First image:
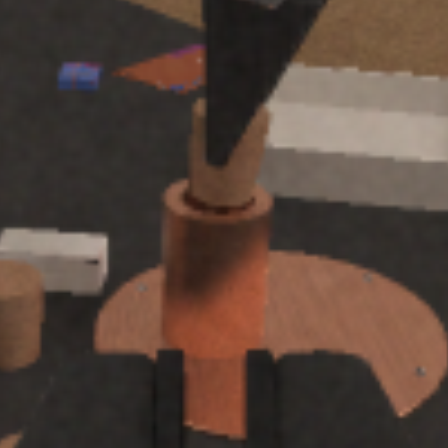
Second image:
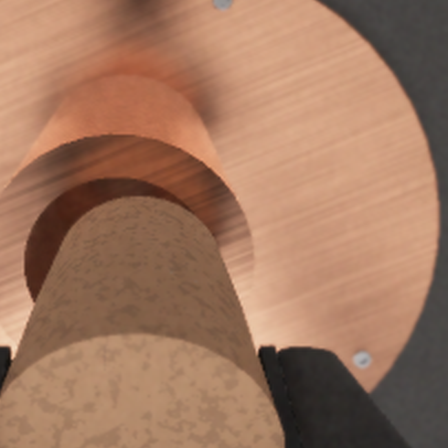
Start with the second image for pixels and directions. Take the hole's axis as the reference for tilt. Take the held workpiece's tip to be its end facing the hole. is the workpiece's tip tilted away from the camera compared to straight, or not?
no

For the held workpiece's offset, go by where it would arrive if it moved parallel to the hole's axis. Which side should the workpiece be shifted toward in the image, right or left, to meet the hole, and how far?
Left, 2.8 mm

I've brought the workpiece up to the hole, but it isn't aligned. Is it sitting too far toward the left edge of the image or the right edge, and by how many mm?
The right edge, 2.8 mm

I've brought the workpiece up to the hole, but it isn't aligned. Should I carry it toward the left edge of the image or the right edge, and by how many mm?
The left edge, 2.8 mm
